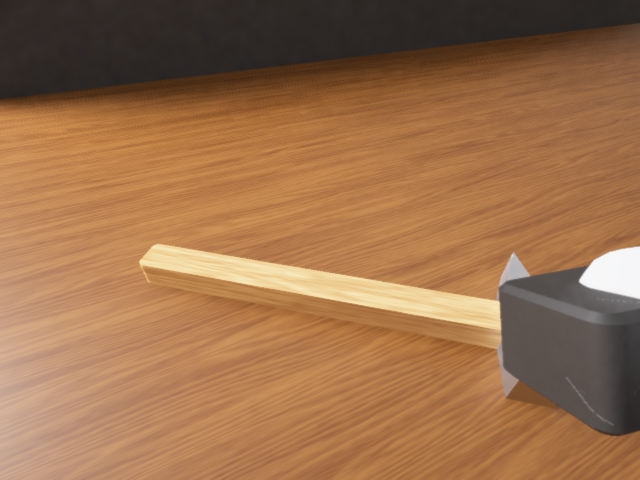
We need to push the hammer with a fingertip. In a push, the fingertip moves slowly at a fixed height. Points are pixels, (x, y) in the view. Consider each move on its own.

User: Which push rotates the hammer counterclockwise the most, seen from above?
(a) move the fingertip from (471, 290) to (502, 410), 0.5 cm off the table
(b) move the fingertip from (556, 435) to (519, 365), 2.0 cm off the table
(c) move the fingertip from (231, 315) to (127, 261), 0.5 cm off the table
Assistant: (a)

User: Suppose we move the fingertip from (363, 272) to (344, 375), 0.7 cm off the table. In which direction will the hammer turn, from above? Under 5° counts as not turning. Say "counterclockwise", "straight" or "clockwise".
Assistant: counterclockwise

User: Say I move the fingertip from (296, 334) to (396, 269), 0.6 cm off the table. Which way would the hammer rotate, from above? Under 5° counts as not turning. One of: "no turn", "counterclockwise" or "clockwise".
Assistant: clockwise

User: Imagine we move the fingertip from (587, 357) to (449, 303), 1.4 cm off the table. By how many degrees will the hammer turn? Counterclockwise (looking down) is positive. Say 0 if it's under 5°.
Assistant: 0
